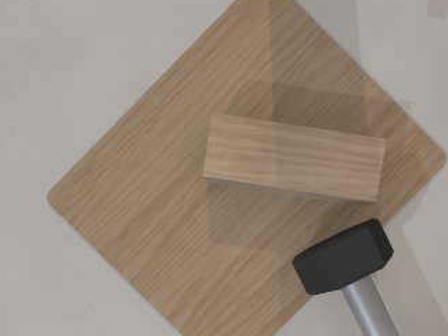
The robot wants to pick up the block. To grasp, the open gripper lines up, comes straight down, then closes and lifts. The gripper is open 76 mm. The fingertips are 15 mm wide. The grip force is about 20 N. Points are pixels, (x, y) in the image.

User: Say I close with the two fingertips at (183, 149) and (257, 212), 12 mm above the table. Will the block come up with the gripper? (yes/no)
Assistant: no
